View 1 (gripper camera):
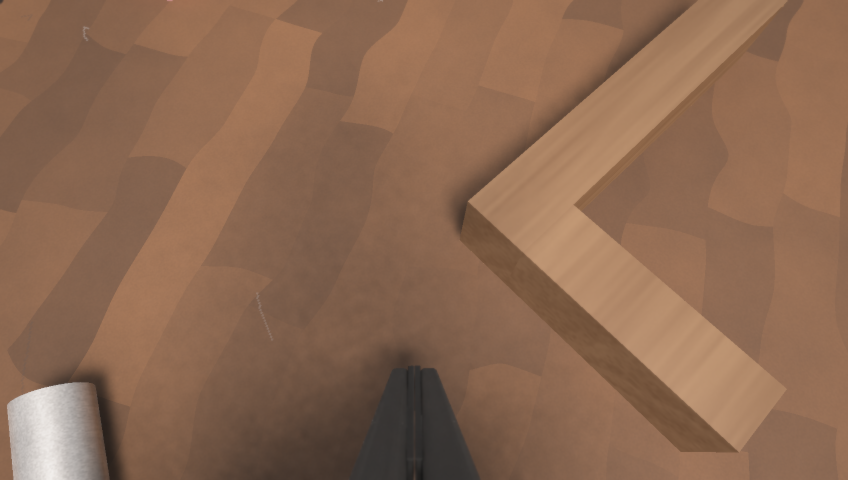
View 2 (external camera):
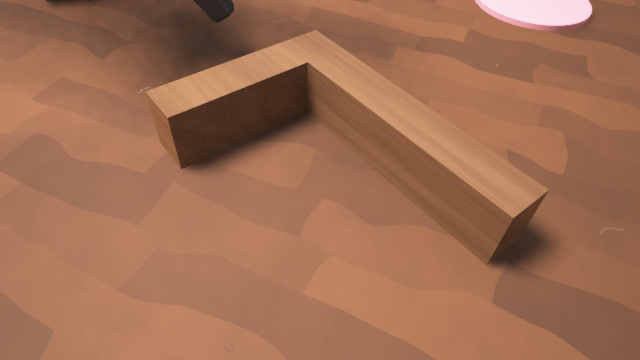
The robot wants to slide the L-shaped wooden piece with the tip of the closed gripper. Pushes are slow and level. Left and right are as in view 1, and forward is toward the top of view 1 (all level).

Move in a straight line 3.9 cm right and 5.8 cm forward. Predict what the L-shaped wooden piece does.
It slides, and turns clockwise by about 5° (seen from above).

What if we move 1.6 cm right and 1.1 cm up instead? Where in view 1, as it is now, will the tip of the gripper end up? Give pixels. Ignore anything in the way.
(478, 380)

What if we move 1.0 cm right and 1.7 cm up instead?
(455, 377)

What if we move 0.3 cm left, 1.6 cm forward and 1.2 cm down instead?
(403, 336)

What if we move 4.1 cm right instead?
(565, 386)
